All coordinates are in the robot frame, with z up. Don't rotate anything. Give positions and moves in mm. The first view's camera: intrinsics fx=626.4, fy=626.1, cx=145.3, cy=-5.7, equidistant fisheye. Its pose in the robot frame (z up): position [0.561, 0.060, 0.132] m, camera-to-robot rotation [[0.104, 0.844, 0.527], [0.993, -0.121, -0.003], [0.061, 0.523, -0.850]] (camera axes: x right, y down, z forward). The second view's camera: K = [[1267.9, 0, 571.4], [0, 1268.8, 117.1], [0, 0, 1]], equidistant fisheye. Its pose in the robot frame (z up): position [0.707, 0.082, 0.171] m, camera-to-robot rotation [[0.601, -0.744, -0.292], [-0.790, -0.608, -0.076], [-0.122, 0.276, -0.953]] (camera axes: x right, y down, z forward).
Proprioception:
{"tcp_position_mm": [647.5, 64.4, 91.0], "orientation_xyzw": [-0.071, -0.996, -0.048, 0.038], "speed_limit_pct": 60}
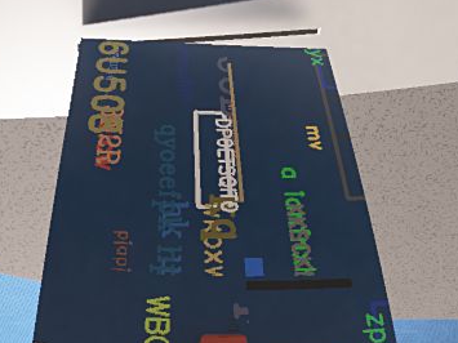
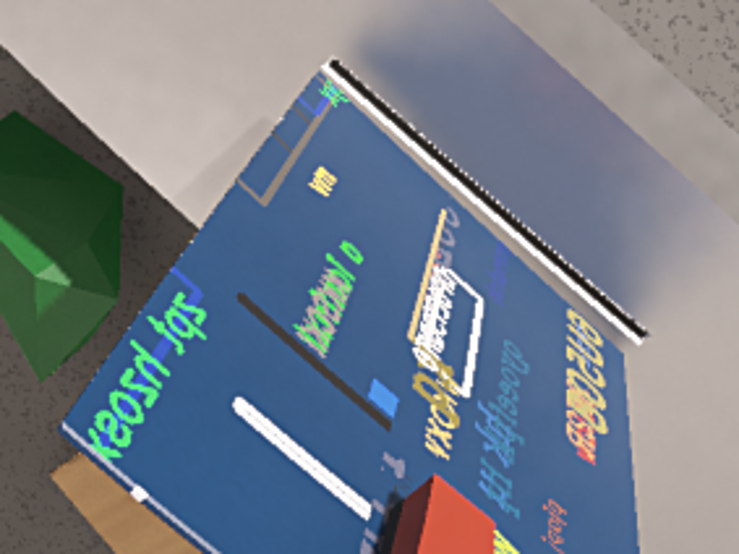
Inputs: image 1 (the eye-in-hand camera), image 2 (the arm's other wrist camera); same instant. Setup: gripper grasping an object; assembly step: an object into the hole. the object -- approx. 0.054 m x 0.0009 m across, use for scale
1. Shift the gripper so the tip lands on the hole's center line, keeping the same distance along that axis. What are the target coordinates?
[648.9, 63.9, 91.0]
